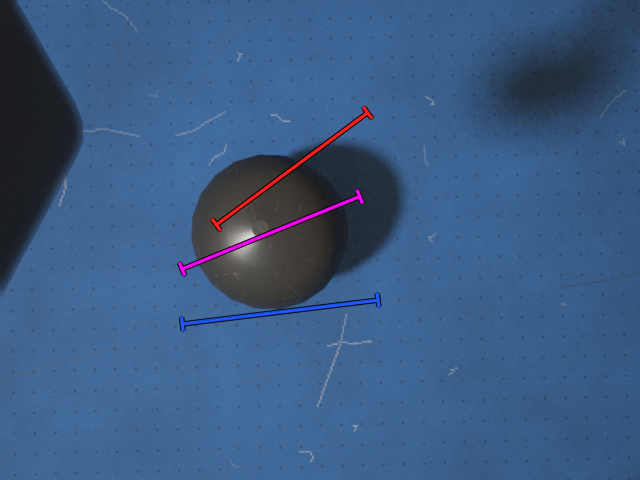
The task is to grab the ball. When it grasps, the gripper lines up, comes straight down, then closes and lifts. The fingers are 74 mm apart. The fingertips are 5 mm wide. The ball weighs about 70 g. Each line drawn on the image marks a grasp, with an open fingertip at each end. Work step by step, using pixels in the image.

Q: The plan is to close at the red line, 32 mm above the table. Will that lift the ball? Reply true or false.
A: Open fingertips: [216, 224] and [367, 112]
Way in: a finger hits the ball at [205, 226].
Answer: false
